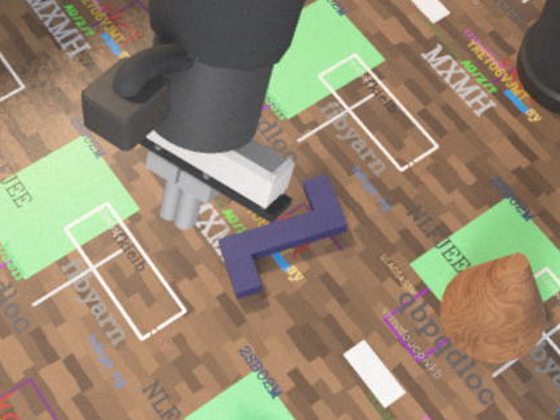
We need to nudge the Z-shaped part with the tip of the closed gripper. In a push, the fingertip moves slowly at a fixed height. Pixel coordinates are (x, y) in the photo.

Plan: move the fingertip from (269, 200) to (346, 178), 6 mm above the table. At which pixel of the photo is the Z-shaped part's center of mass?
(282, 235)

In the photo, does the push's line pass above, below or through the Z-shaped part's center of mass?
Above it

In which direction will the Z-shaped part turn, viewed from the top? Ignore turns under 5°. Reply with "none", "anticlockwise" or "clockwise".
clockwise
